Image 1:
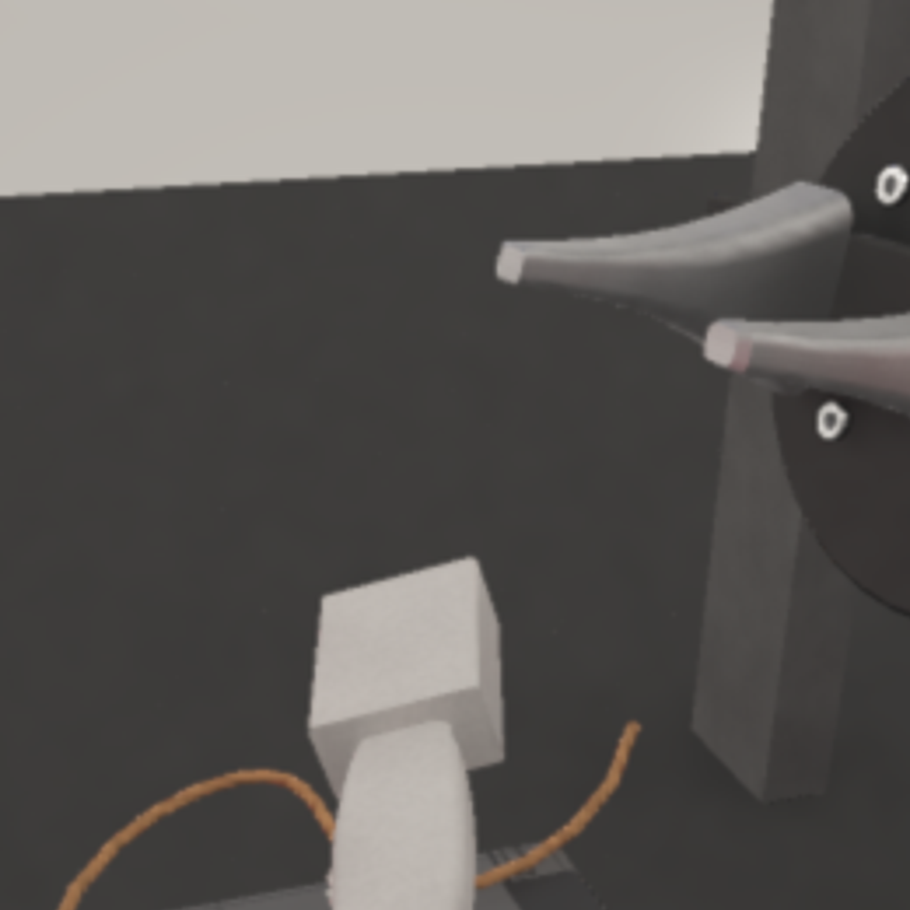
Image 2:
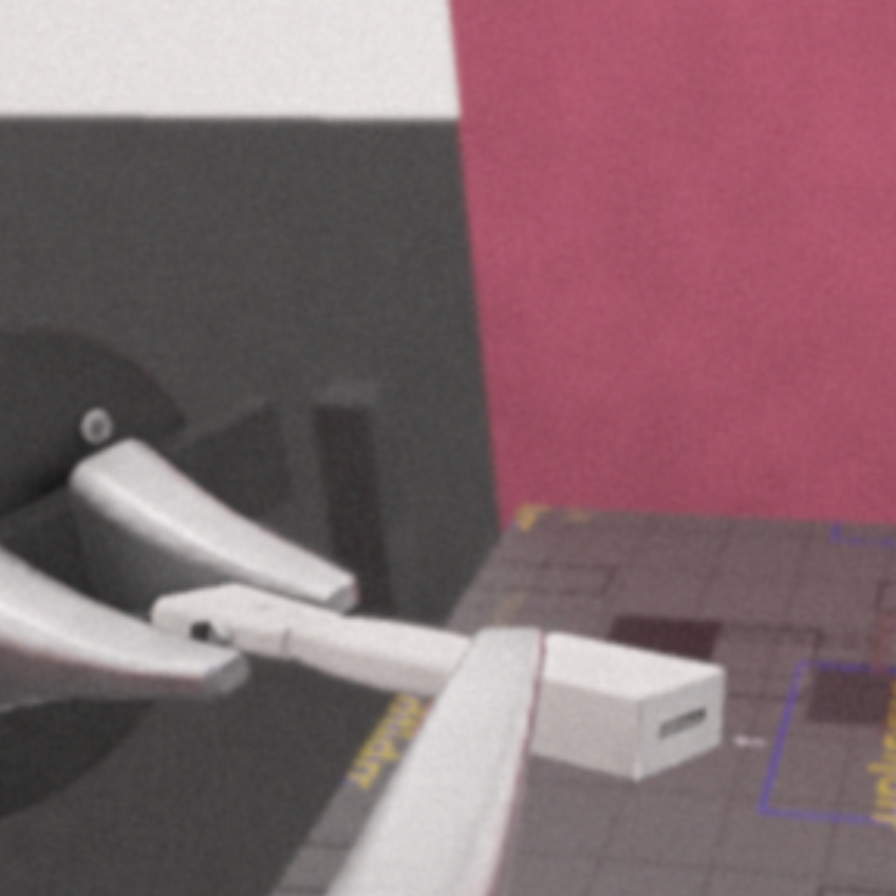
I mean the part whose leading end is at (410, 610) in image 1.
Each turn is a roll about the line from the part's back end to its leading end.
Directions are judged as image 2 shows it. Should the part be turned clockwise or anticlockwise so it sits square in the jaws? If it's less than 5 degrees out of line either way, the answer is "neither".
Anticlockwise
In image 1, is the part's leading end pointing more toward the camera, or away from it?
Away
